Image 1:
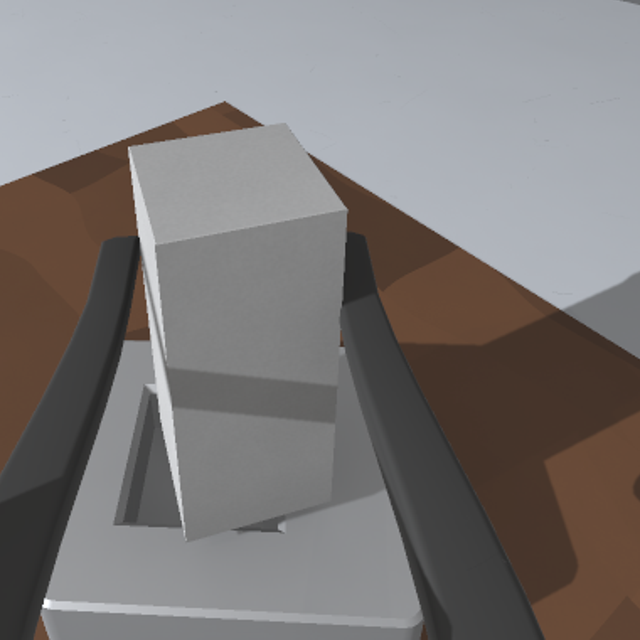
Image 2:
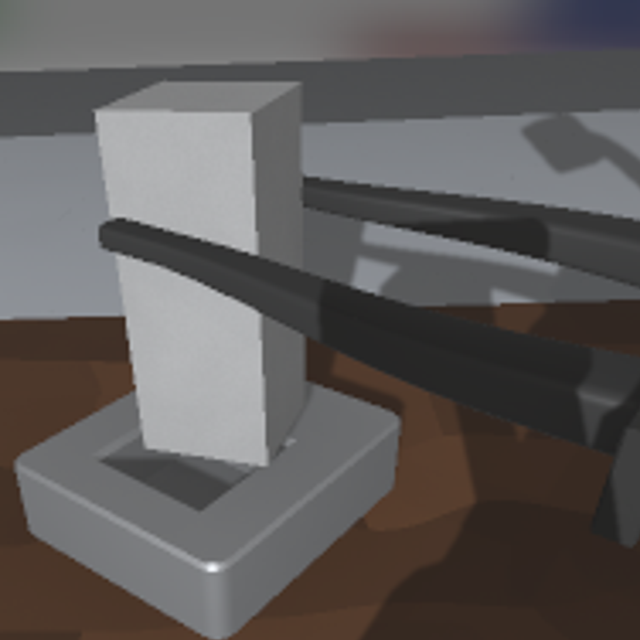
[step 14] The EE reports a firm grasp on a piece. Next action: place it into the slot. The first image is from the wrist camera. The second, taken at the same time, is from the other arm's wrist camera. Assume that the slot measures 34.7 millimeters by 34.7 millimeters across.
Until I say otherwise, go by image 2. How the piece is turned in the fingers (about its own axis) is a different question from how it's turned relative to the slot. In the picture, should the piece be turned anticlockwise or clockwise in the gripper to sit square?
clockwise
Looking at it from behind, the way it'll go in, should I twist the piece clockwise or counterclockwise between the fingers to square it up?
clockwise
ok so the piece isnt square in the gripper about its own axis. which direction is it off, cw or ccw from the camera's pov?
ccw
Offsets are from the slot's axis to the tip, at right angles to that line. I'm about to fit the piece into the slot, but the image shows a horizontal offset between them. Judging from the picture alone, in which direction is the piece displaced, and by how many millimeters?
Right, 9.2 mm.
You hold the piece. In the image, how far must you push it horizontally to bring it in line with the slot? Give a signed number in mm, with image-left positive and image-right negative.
+9.2 mm
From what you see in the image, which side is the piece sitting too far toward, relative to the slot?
The right
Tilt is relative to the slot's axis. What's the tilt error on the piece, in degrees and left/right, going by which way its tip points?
2° right
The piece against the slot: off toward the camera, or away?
away
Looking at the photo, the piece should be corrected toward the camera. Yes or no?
Yes
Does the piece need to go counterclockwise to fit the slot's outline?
No
